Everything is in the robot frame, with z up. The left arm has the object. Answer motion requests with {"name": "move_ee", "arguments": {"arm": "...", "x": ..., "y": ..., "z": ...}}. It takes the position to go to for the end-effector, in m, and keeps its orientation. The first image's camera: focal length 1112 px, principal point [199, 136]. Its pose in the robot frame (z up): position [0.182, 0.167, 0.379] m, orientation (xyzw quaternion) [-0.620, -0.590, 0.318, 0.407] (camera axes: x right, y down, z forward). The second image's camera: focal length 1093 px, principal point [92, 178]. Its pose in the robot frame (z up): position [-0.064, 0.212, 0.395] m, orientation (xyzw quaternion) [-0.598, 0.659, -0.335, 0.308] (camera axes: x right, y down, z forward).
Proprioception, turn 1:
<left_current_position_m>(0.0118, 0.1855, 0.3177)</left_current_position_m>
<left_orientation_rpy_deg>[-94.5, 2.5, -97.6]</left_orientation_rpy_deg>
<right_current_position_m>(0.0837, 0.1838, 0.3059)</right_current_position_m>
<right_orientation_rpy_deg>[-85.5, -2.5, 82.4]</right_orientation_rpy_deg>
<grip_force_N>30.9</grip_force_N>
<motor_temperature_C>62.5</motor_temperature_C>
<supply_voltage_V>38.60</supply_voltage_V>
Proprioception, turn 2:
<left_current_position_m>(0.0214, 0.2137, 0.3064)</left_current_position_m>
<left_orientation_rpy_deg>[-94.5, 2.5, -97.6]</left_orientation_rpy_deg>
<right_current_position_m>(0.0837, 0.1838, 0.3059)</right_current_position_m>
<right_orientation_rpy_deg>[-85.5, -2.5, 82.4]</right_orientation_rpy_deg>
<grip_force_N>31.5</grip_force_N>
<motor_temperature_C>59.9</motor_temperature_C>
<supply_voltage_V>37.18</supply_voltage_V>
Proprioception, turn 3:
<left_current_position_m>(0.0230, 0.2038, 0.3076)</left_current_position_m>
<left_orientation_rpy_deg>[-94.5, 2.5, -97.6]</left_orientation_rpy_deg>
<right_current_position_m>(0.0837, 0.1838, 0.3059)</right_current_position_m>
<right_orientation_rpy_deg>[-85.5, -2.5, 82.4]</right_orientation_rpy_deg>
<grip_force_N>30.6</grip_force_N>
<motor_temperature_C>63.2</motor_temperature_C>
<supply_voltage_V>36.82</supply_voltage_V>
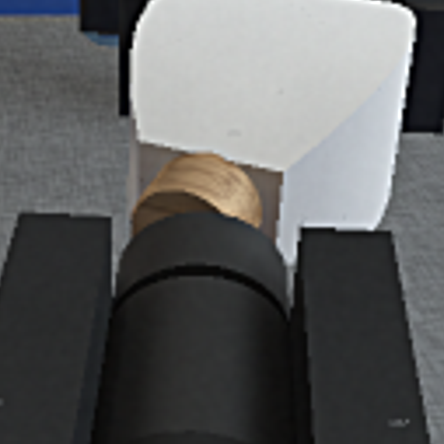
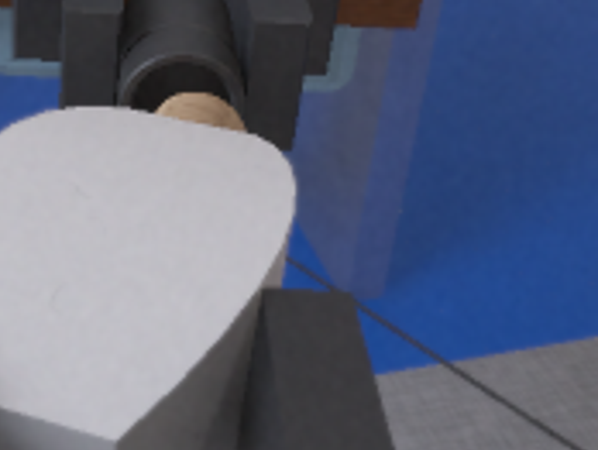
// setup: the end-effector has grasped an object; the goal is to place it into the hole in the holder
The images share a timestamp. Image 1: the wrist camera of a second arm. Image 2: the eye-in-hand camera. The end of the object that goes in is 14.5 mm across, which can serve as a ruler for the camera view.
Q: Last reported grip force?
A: 30.6 N
